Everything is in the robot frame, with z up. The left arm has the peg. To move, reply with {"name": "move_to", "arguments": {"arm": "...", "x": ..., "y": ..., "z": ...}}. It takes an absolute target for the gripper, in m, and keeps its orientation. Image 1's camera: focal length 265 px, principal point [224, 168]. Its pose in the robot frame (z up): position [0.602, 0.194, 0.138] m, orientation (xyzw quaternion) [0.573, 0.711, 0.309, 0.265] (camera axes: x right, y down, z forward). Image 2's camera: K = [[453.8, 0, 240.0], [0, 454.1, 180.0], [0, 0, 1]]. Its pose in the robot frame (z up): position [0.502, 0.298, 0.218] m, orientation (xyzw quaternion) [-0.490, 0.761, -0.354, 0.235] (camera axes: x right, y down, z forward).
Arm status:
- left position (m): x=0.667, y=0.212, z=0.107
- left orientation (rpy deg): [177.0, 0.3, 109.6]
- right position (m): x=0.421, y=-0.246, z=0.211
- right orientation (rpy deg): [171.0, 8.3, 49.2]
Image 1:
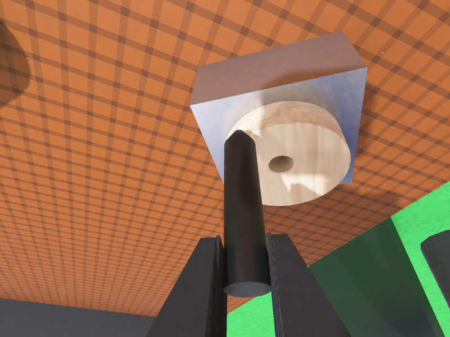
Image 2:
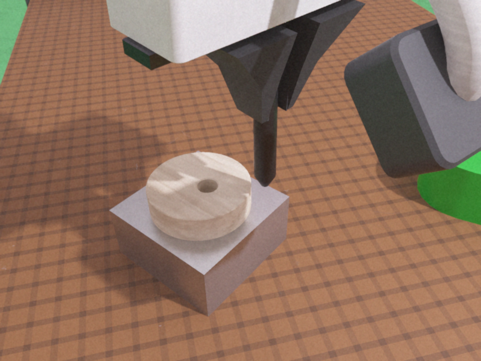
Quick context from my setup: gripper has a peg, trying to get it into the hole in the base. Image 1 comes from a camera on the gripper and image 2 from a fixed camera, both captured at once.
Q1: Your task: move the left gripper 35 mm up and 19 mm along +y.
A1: {"name": "move_to", "arguments": {"arm": "left", "x": 0.667, "y": 0.231, "z": 0.142}}

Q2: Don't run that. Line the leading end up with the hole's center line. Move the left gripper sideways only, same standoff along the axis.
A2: {"name": "move_to", "arguments": {"arm": "left", "x": 0.687, "y": 0.238, "z": 0.107}}

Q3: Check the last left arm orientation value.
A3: [177.0, 0.3, 109.6]
